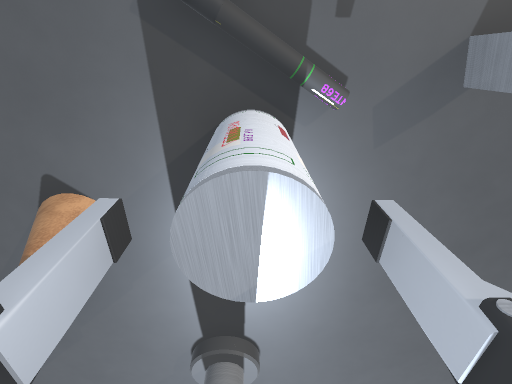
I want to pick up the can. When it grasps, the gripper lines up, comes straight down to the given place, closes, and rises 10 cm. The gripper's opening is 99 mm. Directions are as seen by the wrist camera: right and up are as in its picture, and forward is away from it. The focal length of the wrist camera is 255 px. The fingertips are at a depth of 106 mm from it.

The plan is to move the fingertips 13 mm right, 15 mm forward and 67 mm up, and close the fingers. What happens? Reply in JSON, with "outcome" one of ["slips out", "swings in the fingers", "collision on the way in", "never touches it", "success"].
{"outcome": "never touches it"}

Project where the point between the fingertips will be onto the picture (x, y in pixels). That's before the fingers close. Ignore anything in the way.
(276, 75)

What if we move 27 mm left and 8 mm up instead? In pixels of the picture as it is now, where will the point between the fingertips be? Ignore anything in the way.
(184, 201)

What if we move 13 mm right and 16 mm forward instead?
(276, 217)
